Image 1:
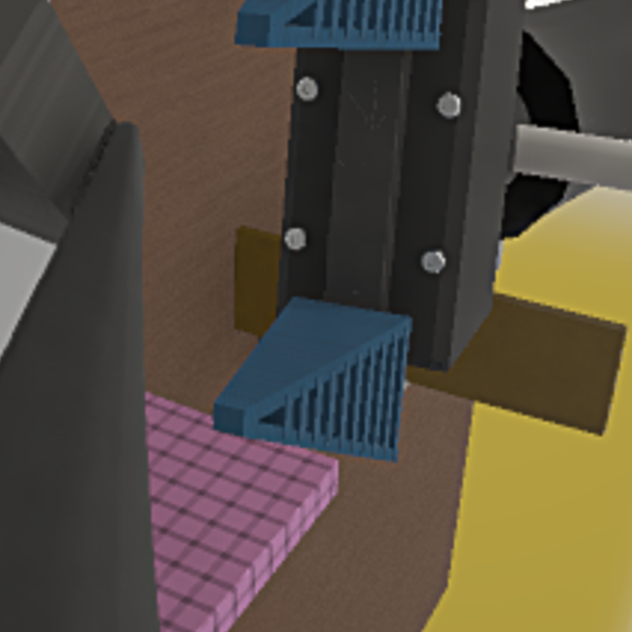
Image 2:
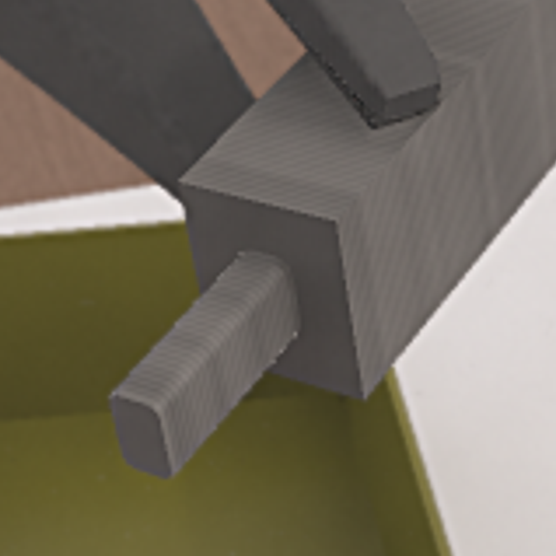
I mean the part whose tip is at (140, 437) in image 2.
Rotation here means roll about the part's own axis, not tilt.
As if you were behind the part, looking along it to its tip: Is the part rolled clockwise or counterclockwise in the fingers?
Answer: Clockwise
